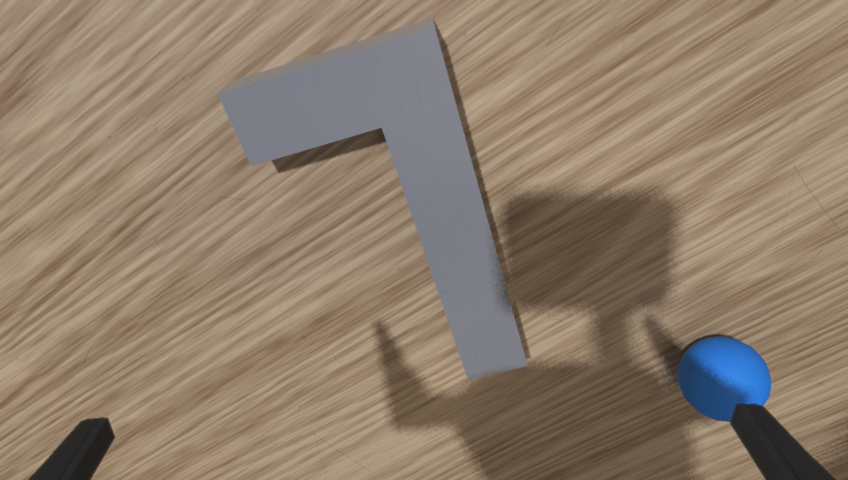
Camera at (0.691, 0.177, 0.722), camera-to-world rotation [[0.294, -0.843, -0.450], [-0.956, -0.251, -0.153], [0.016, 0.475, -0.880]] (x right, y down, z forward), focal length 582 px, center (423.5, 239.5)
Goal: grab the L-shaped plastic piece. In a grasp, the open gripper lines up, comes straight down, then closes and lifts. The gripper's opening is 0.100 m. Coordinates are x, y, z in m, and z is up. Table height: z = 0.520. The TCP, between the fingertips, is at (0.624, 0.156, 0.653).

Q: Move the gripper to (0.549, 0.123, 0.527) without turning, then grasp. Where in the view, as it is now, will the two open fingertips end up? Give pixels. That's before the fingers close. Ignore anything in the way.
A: (320, 338) and (559, 333)

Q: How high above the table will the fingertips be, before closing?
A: 0.007 m

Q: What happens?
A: It's held firmly, and lifts cleanly.
